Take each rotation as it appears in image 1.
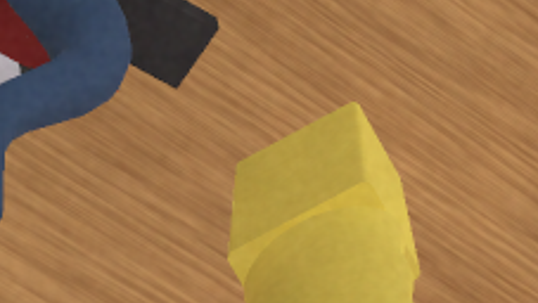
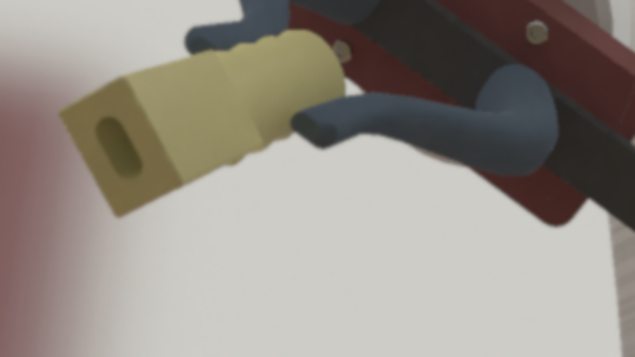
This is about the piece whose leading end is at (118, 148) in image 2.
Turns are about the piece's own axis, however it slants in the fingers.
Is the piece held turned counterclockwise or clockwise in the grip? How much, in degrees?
28.6 deg counterclockwise
